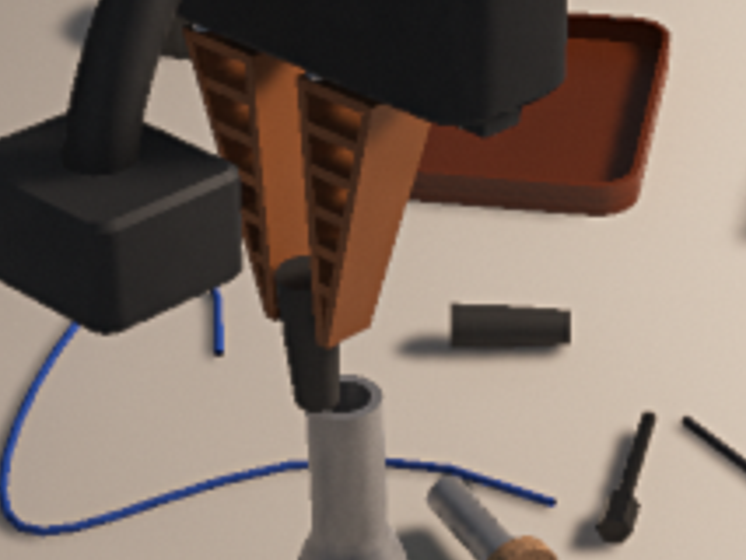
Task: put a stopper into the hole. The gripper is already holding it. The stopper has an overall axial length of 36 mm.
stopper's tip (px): (317, 398)
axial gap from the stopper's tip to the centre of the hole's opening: 4 mm
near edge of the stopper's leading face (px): (317, 412)
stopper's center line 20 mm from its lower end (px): (310, 329)
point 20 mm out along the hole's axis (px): (340, 325)
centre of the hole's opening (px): (343, 396)
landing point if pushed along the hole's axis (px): (317, 411)

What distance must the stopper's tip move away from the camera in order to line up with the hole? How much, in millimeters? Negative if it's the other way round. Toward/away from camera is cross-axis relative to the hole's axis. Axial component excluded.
+5

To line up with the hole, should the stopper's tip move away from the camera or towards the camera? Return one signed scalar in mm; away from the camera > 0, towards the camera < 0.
+5

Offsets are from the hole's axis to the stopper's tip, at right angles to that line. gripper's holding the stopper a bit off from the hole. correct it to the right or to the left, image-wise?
to the right

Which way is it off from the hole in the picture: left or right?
Left
